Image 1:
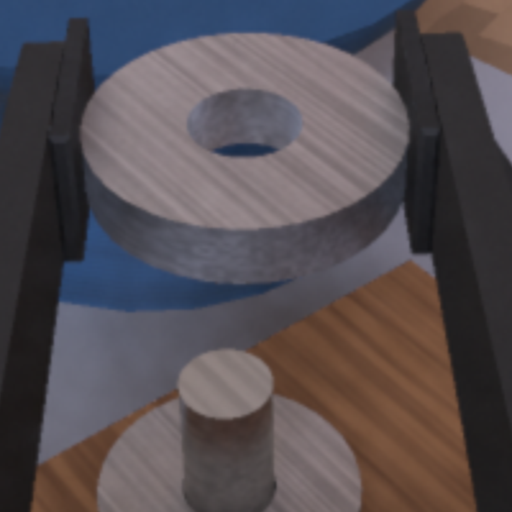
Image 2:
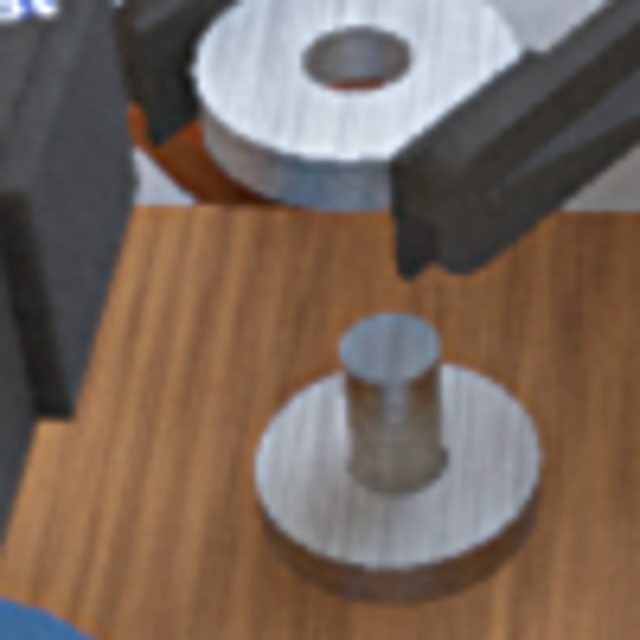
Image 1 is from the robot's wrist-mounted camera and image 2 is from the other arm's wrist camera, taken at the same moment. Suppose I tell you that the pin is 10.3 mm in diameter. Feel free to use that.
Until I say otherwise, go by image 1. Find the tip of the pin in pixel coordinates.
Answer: [225, 383]

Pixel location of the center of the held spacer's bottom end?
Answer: [245, 177]

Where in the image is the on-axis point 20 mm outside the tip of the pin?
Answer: [220, 240]

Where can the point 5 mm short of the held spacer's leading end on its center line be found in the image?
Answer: [244, 135]

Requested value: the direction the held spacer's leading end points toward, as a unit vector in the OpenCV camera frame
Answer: [0.02, 0.80, 0.60]

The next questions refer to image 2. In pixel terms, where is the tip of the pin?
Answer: [389, 347]

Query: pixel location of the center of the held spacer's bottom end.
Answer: [360, 113]

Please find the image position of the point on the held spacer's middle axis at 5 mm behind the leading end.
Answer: [358, 71]

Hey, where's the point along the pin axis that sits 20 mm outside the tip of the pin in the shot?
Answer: [378, 200]

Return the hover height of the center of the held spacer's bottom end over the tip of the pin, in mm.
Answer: 28.9 mm

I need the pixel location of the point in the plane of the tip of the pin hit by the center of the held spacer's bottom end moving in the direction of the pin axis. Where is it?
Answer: [378, 330]

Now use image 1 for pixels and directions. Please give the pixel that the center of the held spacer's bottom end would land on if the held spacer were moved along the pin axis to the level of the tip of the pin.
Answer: [250, 390]

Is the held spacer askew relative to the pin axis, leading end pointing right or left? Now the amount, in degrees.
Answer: 0.0°

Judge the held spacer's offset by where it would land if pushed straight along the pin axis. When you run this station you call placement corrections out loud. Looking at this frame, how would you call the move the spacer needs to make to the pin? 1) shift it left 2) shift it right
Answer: 1

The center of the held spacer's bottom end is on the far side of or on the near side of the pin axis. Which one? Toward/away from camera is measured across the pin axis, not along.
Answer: Near side

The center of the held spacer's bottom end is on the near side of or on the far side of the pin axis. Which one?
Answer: Near side
